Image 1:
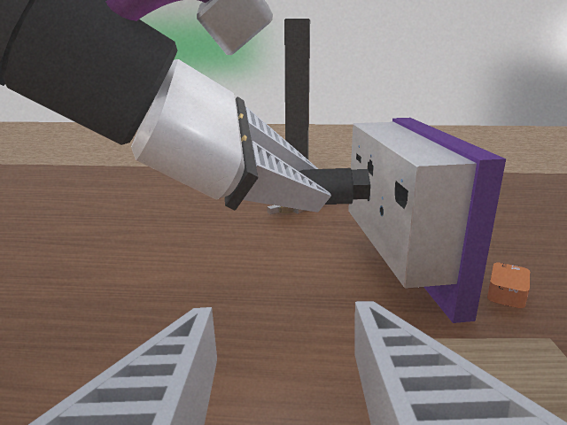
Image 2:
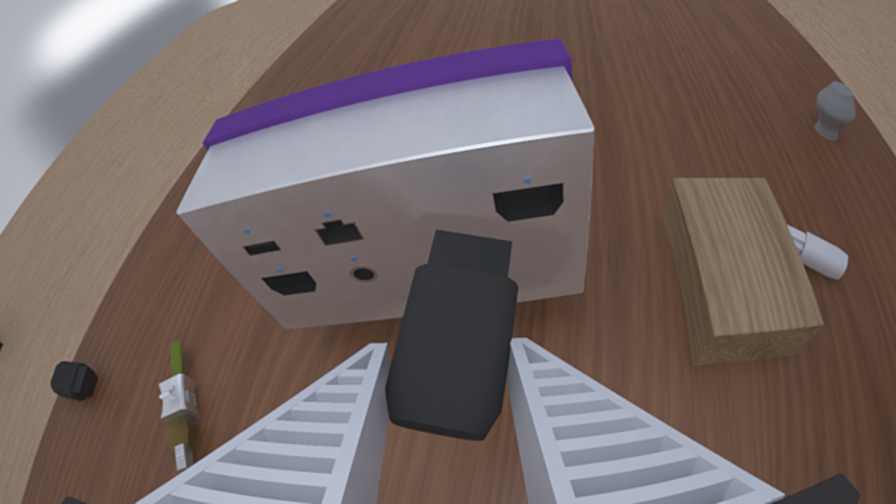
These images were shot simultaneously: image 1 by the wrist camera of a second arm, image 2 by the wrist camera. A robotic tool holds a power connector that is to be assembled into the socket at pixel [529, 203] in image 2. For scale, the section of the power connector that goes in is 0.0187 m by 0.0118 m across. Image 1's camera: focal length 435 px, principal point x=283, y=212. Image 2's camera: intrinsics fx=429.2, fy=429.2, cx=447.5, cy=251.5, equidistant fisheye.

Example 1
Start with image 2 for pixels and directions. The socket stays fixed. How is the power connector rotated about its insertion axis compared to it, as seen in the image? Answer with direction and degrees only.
clockwise 12 degrees
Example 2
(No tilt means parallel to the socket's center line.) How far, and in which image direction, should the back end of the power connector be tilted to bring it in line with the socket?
13° to the right
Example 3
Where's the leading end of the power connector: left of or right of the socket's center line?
Left
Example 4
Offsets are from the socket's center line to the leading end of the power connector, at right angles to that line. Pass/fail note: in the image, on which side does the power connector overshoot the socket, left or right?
Left
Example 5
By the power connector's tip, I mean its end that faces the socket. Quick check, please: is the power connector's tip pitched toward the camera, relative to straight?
Yes
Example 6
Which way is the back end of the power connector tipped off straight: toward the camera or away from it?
The back end is tipped away from the camera.
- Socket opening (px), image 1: x=400, y=195
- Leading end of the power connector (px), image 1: x=369, y=185
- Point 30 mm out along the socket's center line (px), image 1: x=350, y=198
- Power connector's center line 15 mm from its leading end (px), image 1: x=344, y=185
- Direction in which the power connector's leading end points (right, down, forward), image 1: [0.99, -0.02, -0.11]
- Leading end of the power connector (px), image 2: x=472, y=247
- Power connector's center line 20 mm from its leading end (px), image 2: x=459, y=320
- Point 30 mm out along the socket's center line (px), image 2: x=548, y=297
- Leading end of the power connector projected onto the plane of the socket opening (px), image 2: x=469, y=208
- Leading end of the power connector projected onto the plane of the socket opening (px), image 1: x=390, y=183
